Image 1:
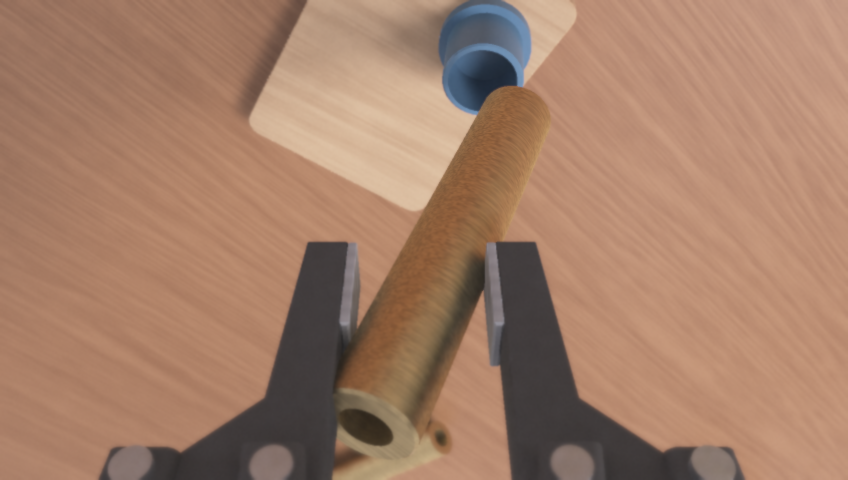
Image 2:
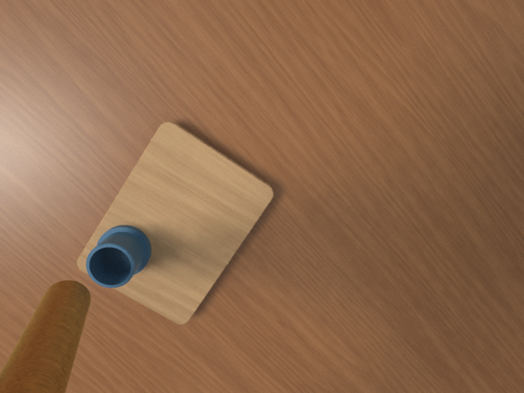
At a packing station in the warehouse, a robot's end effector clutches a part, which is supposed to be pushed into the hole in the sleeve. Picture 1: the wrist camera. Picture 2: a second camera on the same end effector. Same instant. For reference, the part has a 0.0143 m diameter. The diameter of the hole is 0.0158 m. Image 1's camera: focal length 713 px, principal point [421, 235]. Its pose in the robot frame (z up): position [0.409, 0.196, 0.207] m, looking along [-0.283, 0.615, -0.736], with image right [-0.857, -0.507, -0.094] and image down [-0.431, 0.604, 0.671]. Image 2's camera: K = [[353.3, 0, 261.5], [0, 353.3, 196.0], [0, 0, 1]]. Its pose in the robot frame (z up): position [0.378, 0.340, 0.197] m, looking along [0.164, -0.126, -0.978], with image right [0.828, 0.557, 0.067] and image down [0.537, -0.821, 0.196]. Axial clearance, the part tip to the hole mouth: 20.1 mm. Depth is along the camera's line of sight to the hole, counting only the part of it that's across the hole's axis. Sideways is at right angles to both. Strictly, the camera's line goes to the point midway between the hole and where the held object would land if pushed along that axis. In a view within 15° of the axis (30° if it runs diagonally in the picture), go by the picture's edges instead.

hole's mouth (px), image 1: [482, 81]
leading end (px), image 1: [515, 117]
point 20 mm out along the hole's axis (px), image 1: [479, 131]
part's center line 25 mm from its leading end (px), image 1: [480, 190]
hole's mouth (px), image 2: [110, 266]
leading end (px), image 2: [67, 300]
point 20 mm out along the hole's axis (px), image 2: [89, 289]
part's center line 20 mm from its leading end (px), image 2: [53, 333]
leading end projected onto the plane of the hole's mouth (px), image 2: [91, 275]
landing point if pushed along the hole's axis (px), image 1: [515, 67]

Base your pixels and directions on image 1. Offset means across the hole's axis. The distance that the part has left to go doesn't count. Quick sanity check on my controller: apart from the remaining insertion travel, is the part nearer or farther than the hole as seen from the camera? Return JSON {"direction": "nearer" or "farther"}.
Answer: {"direction": "nearer"}

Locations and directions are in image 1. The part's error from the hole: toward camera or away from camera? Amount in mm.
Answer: Toward camera, 3.6 mm.

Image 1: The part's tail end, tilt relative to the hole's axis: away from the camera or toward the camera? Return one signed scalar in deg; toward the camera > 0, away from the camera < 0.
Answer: 1

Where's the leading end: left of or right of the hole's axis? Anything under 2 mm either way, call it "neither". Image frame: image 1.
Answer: right

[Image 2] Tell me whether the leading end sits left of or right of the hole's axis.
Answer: left

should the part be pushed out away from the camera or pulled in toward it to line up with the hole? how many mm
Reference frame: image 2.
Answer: pulled in toward the camera, 7.6 mm

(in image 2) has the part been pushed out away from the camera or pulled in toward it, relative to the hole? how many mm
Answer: pushed out away from the camera, 7.6 mm
